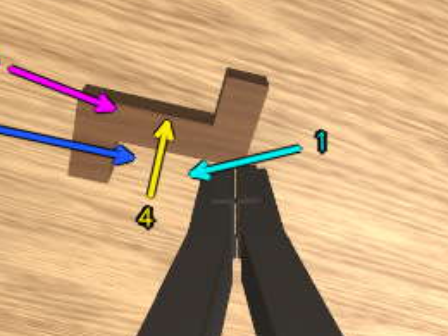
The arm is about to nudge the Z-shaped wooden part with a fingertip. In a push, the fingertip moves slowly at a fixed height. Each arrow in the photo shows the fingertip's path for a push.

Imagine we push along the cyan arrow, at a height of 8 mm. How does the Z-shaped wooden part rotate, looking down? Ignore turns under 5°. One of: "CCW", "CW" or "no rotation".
CW

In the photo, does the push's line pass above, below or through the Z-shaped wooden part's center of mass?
Below it

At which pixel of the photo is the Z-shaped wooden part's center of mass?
(165, 126)

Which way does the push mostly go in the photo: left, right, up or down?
left

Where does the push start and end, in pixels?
From (298, 148) to (192, 173)
